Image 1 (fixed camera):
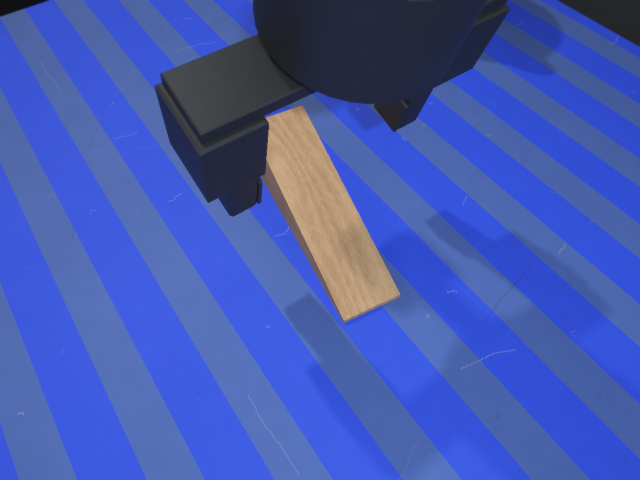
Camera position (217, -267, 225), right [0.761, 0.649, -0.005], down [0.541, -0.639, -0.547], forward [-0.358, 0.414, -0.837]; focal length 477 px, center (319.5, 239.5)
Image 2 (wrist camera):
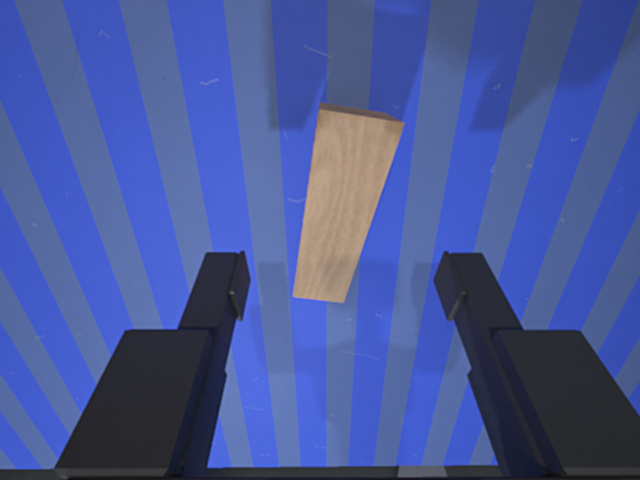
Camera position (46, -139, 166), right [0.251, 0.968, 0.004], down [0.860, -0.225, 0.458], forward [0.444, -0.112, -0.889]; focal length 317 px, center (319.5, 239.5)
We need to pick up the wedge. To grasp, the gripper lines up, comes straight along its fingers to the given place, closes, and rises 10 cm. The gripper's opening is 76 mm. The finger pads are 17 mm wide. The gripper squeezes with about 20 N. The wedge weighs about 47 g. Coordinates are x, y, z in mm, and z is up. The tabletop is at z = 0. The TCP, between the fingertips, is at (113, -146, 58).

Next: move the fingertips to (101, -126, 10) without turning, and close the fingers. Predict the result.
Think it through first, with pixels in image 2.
Open fingertips: (296, 187) and (444, 188)
Their height above the table: 10 mm
Way in: clear.
The fingers overlap it by 17 mm from their tips.
Width at the pads: 32 mm
Once gripped, the pads press on it head-on.
Weight: about 47 g
Center of mass: (339, 196)
The pads can hold that.
Answer: It's held firmly, and lifts cleanly.
